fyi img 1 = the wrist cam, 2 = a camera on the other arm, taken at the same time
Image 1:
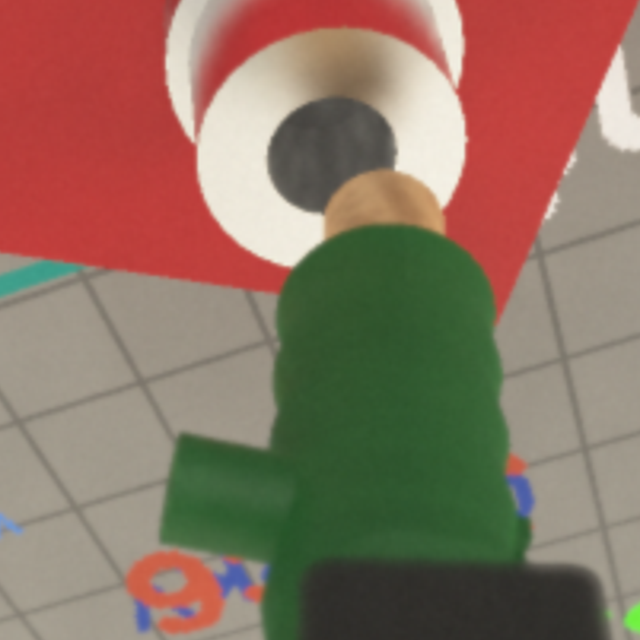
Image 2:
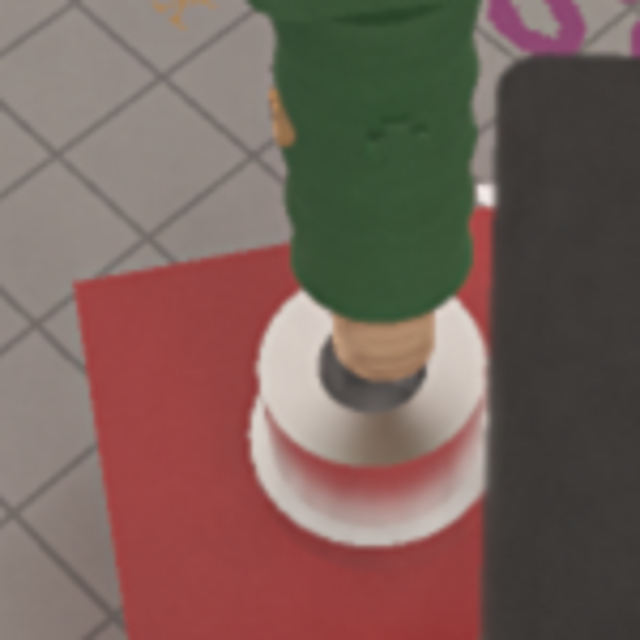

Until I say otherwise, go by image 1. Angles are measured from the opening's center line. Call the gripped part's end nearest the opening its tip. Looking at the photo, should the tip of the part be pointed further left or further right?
It should be pointed further left.
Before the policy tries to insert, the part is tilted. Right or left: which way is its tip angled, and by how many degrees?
Right, 6 degrees
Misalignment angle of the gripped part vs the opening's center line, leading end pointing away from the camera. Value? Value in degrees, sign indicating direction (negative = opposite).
5
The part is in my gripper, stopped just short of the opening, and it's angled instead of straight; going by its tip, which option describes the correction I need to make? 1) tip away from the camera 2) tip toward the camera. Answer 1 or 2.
2
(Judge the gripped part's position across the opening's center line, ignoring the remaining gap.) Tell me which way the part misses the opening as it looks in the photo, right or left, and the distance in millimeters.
Right, 3.1 millimeters
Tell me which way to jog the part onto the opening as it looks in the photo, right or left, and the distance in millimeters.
Left, 3.1 millimeters
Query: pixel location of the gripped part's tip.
(383, 222)
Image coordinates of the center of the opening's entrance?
(332, 158)
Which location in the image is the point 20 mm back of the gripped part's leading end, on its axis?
(387, 378)
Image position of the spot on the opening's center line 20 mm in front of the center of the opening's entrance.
(359, 311)
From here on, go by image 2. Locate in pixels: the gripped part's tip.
(384, 341)
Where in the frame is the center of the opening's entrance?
(372, 364)
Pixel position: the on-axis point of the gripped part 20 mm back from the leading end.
(380, 199)
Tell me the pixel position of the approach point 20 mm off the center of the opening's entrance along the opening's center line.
(366, 255)
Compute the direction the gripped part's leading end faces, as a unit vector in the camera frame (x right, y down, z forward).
[-0.03, 0.59, 0.80]
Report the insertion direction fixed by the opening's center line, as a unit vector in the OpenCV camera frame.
[-0.04, 0.49, 0.87]
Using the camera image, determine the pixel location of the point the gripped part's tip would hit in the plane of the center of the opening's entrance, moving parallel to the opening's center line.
(386, 389)
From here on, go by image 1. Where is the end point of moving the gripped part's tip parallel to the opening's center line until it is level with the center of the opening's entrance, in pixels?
(369, 155)
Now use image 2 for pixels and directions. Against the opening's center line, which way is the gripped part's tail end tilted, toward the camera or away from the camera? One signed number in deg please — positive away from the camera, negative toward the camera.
7
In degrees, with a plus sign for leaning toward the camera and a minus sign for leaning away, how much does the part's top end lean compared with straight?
-7°
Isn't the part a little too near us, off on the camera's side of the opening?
Yes
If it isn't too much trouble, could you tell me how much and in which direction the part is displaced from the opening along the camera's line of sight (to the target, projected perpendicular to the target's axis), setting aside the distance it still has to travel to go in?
2.9 mm toward the camera
